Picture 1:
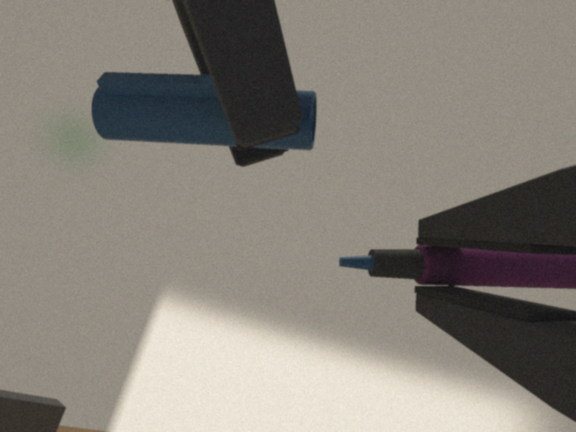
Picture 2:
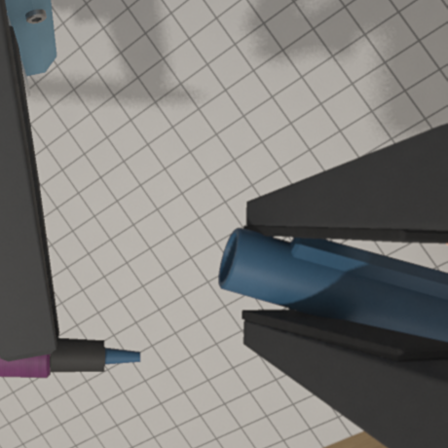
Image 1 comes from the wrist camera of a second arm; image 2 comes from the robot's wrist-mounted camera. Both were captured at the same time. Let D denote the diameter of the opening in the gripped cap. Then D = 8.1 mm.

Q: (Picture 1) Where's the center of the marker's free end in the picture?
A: [340, 261]

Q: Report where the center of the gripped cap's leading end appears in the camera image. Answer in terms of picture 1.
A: [314, 121]

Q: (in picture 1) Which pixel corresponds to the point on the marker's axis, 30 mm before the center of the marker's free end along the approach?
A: [201, 257]

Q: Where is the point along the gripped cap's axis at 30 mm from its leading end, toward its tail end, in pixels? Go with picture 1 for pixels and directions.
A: [149, 114]

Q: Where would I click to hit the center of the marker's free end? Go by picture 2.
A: [140, 356]

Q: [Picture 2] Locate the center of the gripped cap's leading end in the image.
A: [227, 257]

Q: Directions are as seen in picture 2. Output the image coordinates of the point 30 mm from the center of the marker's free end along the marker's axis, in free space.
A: [295, 360]

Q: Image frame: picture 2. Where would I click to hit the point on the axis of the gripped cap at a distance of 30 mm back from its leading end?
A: [425, 313]

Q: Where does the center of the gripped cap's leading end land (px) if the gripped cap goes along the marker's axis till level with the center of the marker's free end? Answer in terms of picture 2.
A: [157, 256]

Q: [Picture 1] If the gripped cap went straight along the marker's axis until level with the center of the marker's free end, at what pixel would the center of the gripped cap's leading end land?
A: [375, 125]

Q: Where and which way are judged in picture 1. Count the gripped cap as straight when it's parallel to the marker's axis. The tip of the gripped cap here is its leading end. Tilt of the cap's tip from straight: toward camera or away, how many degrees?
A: Toward, 15°

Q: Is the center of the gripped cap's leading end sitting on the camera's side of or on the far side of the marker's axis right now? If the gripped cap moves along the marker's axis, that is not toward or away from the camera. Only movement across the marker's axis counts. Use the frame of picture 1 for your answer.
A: Camera's side

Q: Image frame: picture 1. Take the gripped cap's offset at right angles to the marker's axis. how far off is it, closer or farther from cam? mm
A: closer, 18.3 mm

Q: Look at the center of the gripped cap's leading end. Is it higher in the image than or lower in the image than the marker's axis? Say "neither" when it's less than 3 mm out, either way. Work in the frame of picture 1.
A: Higher

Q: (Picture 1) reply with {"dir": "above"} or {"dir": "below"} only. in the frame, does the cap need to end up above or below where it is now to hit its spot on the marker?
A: {"dir": "below"}

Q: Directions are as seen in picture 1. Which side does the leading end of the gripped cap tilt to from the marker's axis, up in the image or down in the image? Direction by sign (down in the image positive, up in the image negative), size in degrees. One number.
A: 1

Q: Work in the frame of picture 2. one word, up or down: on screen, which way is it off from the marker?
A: up

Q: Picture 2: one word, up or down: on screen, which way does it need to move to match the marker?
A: down
